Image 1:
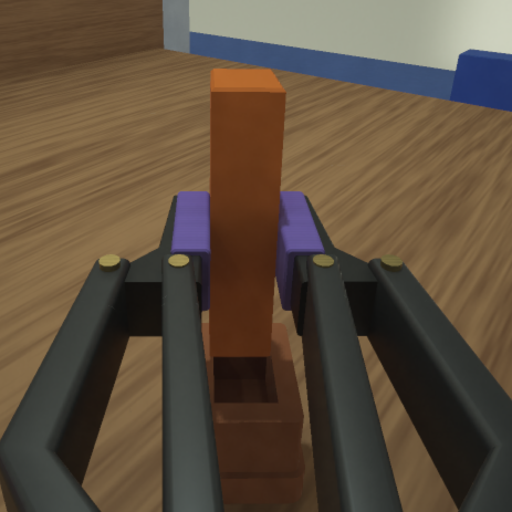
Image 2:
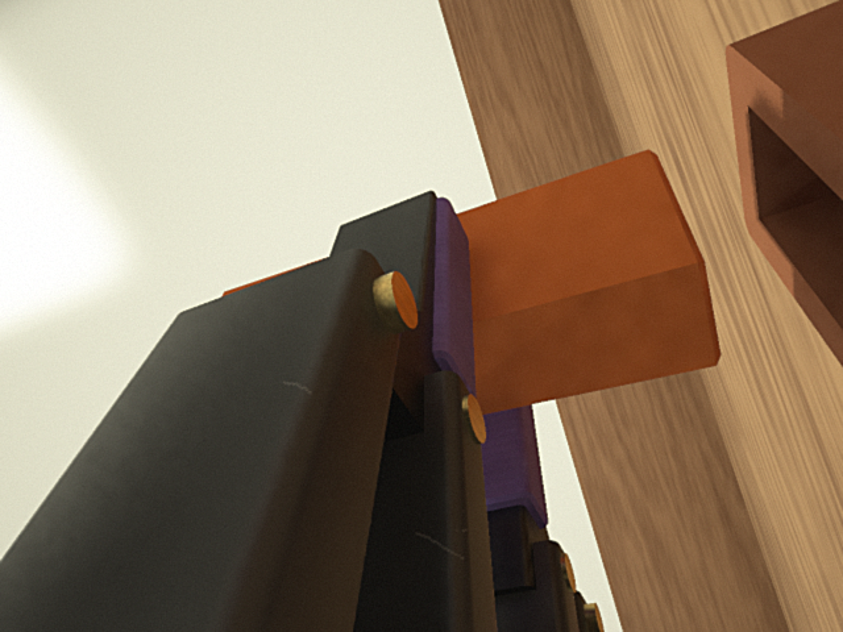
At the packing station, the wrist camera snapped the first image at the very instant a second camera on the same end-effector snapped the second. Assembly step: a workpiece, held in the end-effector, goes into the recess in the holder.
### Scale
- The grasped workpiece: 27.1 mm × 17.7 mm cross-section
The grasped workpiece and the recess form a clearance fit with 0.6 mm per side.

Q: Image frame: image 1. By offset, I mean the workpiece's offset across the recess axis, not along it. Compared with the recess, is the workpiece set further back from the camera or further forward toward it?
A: Further back
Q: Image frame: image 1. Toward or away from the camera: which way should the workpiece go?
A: Toward the camera
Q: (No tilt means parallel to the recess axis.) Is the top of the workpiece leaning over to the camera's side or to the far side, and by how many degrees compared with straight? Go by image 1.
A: To the far side, 3 degrees.
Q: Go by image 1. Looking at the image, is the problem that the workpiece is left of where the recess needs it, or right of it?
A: It's left of it.
